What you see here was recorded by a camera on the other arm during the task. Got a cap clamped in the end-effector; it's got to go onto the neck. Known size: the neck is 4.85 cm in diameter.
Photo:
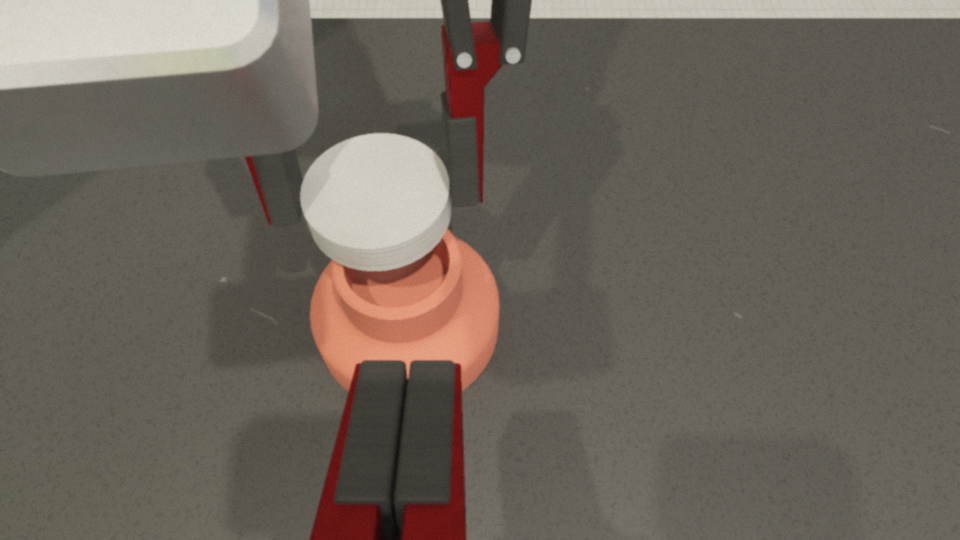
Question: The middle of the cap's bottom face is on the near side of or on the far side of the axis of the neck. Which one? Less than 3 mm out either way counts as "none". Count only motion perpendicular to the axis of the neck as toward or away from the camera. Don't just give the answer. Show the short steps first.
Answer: Lower end at (380, 211), neck at (396, 261)
Gap along the axis ≈ 4.0 mm
Pushed straight on, it lands at (381, 218)
Its miss has a component of 44.9 px to the far side
Scale that way ≈ 2.13 px/mm
Offset = 44.9 / 2.13 = 21.1 mm
So: far side
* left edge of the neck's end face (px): (334, 273)
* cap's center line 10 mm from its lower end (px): (376, 195)
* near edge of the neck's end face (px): (407, 314)
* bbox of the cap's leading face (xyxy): [309, 159, 450, 271]
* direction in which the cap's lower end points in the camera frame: [0.01, 0.53, 0.85]
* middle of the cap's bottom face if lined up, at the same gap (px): (395, 255)
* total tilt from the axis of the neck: 0°
